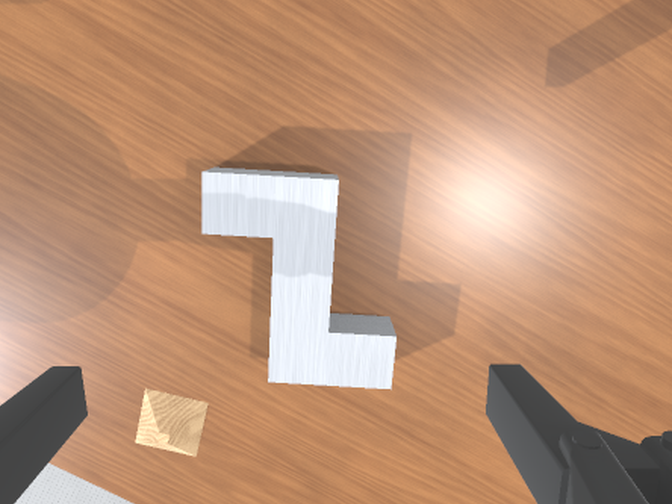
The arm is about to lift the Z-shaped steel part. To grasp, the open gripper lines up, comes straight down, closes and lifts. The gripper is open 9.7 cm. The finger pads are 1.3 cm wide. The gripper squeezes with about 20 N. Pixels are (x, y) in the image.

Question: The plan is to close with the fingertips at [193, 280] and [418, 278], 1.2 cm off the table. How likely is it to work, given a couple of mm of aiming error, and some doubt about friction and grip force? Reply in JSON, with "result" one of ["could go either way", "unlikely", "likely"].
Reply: {"result": "likely"}
